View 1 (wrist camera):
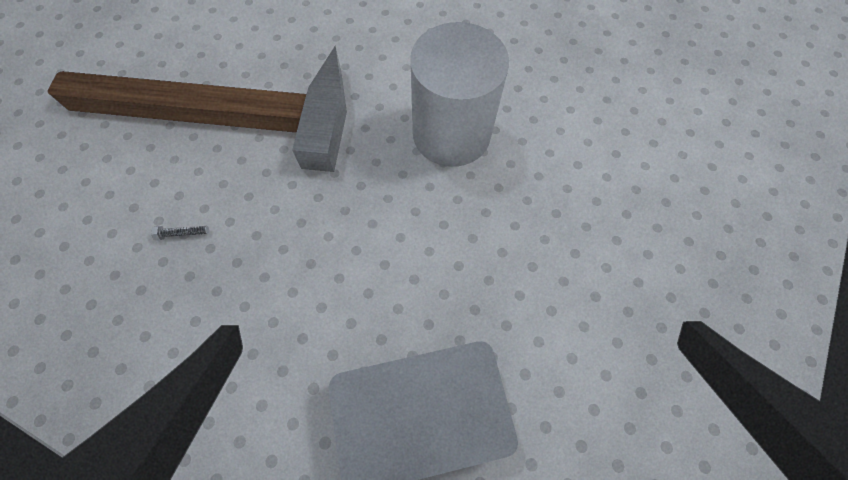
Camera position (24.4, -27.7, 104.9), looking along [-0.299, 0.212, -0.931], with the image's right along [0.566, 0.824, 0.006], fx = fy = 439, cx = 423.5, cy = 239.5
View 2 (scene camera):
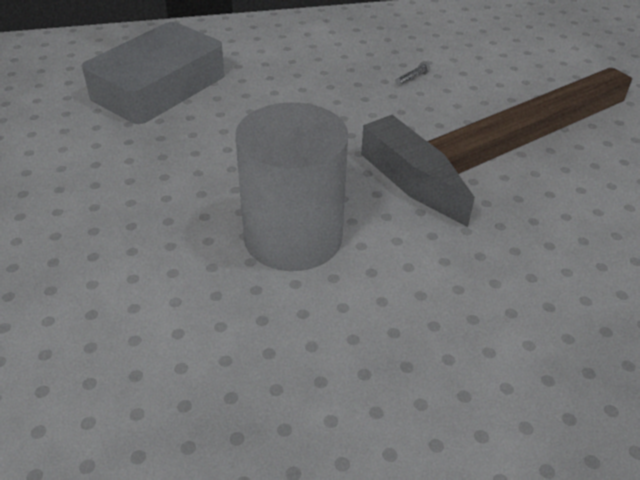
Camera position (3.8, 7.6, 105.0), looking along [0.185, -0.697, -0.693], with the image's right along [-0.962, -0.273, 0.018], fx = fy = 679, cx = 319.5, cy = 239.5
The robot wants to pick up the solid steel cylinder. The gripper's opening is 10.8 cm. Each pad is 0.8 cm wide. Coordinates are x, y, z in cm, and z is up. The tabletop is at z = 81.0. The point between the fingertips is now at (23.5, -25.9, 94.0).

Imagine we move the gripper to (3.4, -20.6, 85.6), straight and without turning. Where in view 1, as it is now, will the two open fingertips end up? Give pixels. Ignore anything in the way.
(226, 21) and (411, 21)

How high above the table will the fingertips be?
4.6 cm

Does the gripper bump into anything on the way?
Yes

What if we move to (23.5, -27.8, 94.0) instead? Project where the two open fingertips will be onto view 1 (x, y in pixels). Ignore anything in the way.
(165, 383) and (622, 379)

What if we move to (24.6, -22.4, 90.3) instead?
(392, 324) and (715, 321)

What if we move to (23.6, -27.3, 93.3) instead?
(203, 378) and (632, 374)

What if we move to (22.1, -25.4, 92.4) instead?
(255, 295) and (625, 292)

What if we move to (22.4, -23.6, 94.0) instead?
(301, 255) and (710, 252)

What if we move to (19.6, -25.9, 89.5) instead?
(241, 268) and (535, 266)

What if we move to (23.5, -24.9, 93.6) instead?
(278, 318) and (697, 314)

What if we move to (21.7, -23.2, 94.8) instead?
(292, 211) and (718, 208)
